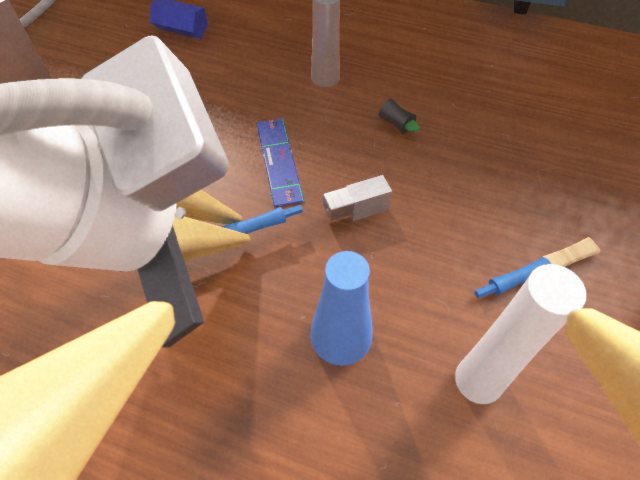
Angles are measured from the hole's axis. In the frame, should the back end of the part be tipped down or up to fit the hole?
up

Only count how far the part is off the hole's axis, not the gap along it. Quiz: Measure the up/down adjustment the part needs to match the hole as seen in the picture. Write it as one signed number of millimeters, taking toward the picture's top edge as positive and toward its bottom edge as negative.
-3.7 mm

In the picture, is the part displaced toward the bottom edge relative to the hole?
No
